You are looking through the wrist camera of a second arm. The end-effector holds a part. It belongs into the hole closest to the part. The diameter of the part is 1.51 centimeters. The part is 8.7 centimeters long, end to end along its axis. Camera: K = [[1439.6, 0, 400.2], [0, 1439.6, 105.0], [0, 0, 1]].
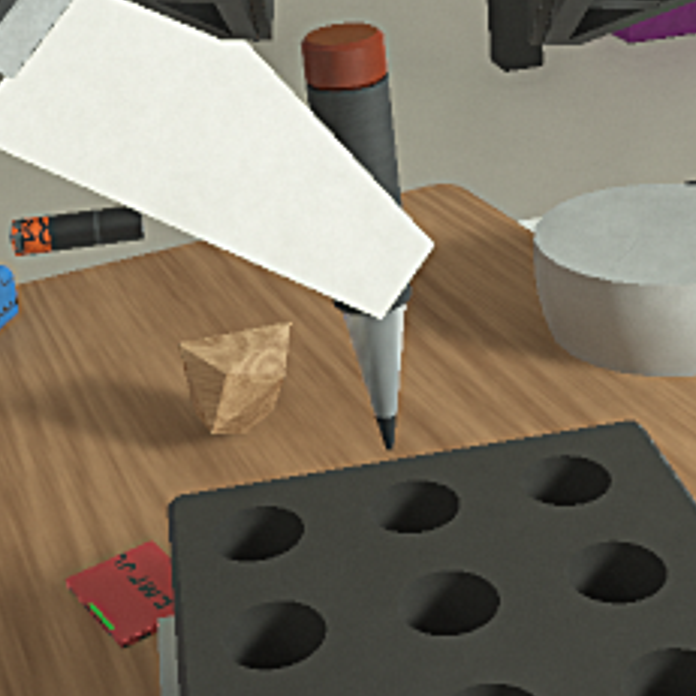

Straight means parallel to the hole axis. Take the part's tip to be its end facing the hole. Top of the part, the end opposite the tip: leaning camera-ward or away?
Camera-ward
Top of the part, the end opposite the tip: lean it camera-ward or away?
Away
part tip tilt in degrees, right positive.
2
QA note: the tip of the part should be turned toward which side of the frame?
Left
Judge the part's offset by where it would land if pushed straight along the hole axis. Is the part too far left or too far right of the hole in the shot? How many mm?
Left, 3.9 mm
